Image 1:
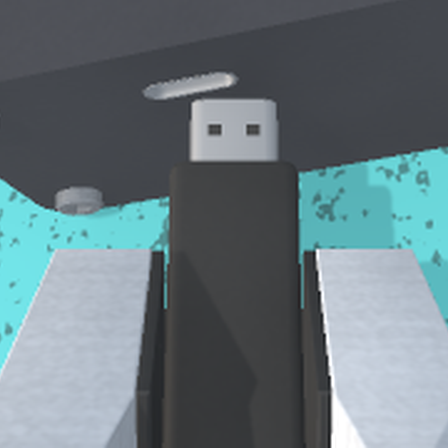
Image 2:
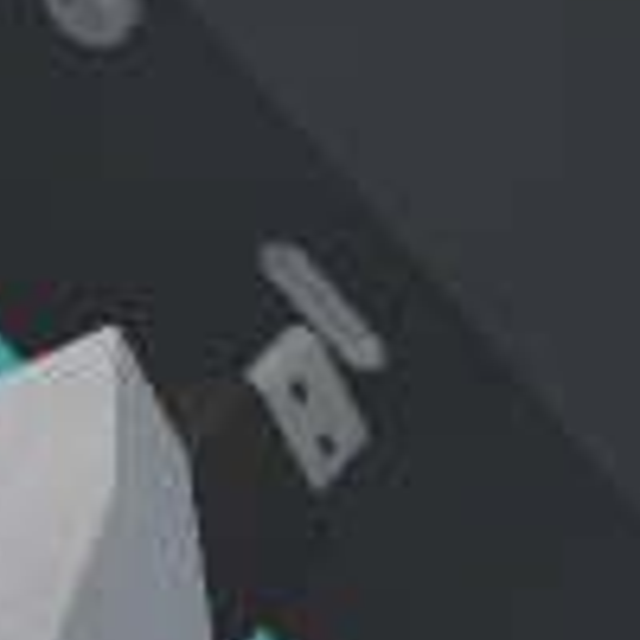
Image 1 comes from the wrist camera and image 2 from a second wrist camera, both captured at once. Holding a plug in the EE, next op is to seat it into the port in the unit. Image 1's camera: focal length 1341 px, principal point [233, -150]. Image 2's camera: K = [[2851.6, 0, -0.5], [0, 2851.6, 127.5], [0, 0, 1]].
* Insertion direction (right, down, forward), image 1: [-0.07, -0.83, 0.55]
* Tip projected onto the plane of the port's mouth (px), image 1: [232, 87]
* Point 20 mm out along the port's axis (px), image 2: [119, 549]
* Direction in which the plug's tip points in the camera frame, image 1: [0.00, -0.83, 0.56]
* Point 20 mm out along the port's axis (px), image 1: [201, 293]
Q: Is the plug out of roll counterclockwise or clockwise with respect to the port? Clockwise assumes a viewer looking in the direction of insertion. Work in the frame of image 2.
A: Clockwise
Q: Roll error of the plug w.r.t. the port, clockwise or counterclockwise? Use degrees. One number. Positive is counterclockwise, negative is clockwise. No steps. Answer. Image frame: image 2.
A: -18
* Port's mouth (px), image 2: [323, 306]
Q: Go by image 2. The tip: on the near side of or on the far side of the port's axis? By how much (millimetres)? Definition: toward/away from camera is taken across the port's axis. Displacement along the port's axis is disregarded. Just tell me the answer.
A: 3 mm to the far side
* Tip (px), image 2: [329, 382]
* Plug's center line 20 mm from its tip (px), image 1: [233, 312]
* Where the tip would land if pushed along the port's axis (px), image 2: [344, 363]
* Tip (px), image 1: [233, 102]
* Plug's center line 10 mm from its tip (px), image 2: [227, 491]
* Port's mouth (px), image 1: [190, 85]
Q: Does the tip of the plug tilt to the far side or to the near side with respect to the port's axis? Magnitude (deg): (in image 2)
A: 3 deg to the far side
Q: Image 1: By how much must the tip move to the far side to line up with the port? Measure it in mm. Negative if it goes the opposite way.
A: -1
